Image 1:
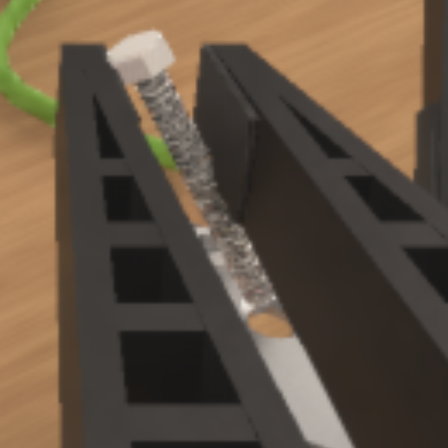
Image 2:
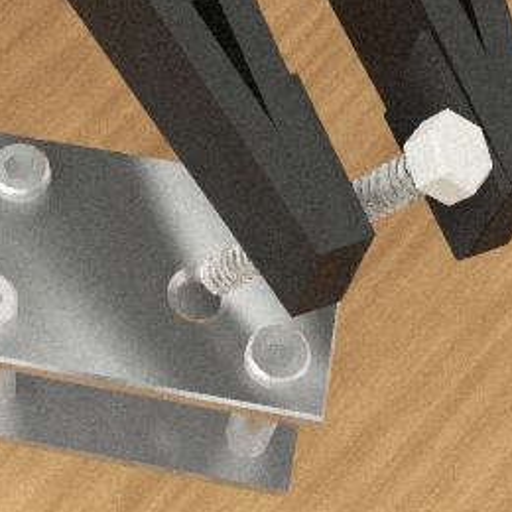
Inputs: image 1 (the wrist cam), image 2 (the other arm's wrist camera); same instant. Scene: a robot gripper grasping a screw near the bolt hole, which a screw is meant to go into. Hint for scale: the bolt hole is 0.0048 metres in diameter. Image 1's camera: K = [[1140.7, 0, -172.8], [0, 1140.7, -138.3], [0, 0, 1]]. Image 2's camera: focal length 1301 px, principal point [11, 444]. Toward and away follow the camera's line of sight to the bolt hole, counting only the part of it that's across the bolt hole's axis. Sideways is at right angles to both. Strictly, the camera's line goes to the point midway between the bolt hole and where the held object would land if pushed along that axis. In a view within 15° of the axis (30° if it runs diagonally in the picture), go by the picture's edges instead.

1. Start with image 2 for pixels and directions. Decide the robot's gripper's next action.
Swing the screw's rear end 31 degrees left, pivoting on its tip. Shift the screw 1.1 mm left and 0.6 mm closer to the camera. Then slide it straight in.
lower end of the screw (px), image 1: [262, 295]
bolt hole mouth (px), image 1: [271, 315]
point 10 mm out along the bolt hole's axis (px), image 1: [282, 244]
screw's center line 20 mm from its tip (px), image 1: [181, 139]
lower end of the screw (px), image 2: [215, 277]
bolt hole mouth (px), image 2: [199, 293]
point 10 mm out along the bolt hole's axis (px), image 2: [211, 242]
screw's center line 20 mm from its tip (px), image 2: [357, 204]
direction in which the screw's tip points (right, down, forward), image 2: [-0.48, 0.21, 0.85]
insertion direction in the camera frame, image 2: [0.03, 0.37, 0.93]
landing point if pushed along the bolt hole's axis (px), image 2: [211, 290]
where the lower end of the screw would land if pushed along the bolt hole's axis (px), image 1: [259, 315]
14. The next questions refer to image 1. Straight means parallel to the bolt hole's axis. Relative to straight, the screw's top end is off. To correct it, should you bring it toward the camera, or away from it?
toward
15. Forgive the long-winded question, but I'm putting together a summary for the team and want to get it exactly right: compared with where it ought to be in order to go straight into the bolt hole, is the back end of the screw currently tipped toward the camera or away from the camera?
Away
